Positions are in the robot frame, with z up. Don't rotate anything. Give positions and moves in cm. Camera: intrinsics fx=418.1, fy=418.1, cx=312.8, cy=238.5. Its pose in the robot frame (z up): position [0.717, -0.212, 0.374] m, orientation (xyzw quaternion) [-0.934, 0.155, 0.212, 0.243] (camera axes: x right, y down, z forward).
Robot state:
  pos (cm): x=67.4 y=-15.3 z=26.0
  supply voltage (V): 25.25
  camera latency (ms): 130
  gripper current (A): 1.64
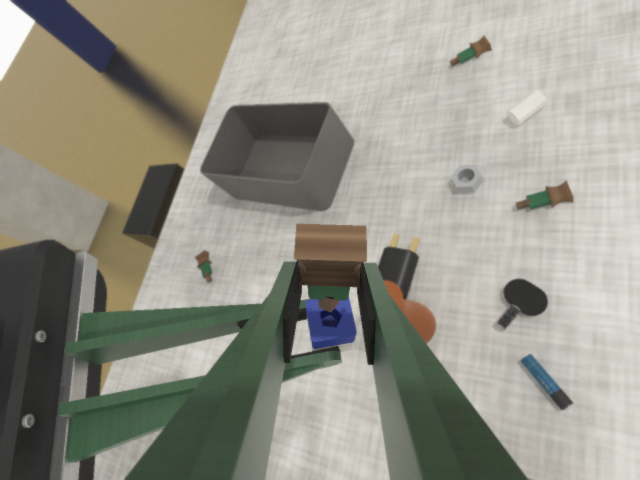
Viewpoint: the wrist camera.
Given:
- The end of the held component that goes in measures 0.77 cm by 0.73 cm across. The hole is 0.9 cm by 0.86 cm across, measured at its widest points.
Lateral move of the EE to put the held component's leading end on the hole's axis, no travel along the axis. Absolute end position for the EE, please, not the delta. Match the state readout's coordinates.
x=67.6 y=-15.1 z=25.9
